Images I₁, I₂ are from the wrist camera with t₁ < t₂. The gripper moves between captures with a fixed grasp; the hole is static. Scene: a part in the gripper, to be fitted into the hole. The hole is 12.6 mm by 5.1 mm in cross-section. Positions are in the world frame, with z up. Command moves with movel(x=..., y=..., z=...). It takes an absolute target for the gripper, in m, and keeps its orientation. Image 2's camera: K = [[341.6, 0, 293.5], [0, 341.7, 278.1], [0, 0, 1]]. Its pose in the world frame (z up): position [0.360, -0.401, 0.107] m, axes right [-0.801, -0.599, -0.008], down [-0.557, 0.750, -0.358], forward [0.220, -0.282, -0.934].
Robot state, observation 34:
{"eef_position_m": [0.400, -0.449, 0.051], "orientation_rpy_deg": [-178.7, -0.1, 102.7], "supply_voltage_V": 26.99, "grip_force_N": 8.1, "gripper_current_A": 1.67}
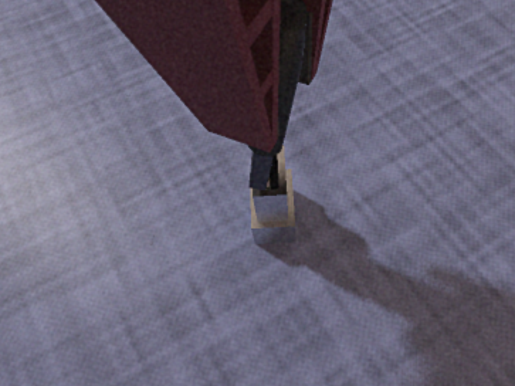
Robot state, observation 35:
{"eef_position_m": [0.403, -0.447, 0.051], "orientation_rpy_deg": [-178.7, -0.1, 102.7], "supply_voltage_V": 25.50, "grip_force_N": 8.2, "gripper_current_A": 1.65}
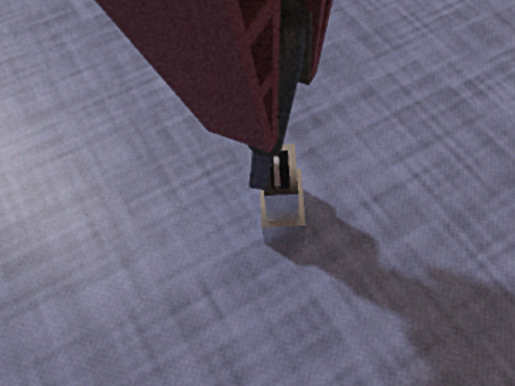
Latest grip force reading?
8.2 N
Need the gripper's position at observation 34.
[0.400, -0.449, 0.051]
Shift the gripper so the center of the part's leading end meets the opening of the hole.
movel(x=0.400, y=-0.452, z=0.050)
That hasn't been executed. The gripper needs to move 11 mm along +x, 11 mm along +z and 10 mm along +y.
movel(x=0.414, y=-0.437, z=0.062)
